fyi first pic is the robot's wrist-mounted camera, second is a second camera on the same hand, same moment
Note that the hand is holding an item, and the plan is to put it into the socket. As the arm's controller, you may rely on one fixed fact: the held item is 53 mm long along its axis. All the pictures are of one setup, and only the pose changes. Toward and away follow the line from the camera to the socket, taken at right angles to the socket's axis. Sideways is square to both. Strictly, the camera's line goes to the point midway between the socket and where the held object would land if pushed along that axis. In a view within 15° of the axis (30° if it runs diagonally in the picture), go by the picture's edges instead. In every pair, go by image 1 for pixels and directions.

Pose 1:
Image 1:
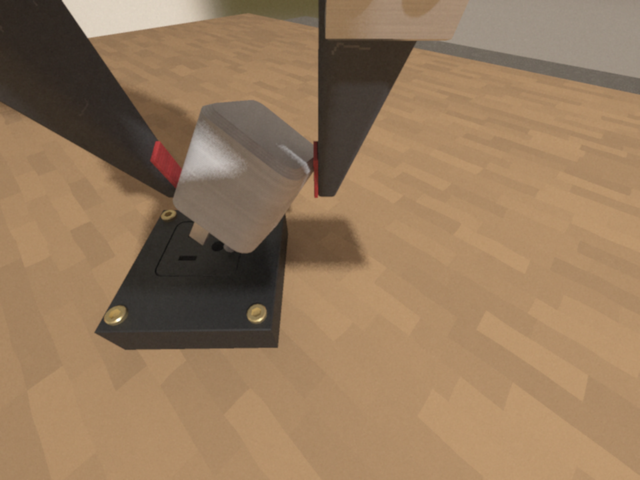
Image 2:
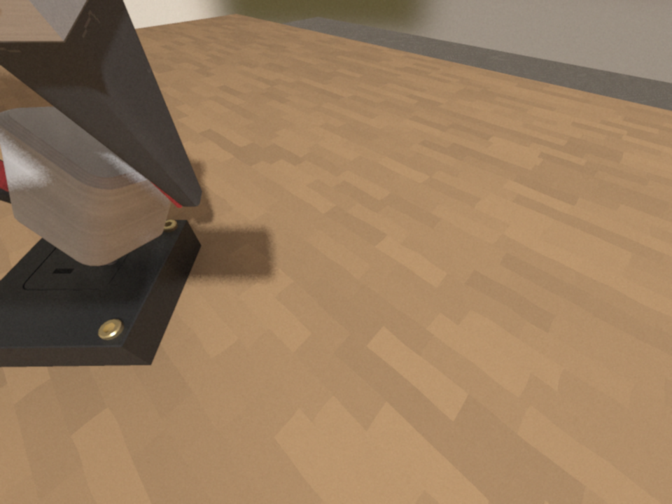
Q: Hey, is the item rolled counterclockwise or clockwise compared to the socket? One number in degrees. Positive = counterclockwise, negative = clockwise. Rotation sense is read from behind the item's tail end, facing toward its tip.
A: -22
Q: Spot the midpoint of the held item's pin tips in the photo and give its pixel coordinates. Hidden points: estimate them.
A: (217, 240)

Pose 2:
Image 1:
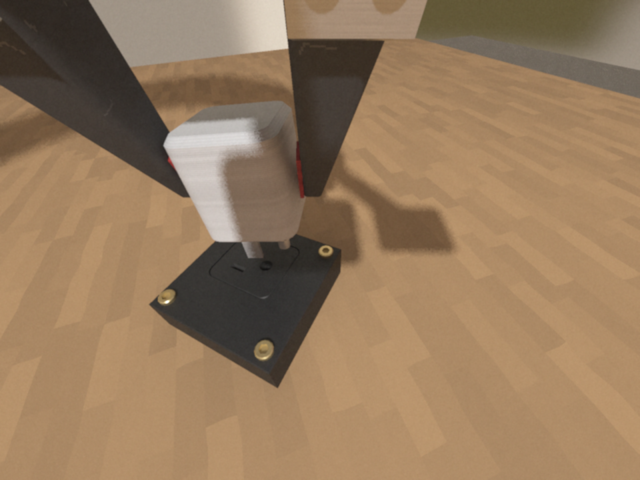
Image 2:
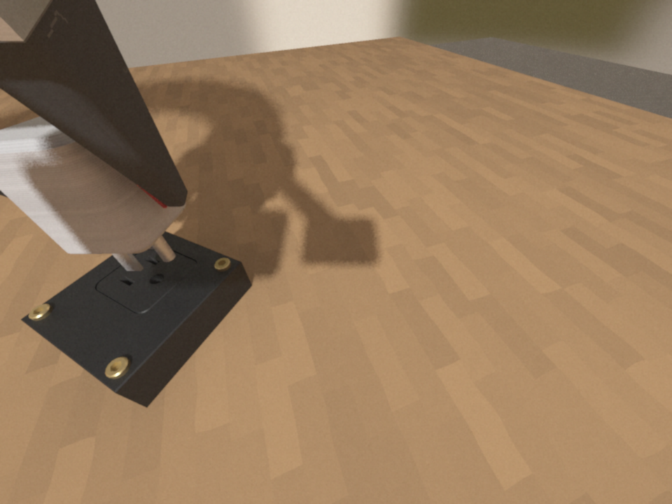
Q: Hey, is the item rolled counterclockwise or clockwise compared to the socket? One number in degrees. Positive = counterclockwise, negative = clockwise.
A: +22
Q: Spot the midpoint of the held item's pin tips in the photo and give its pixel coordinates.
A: (271, 246)
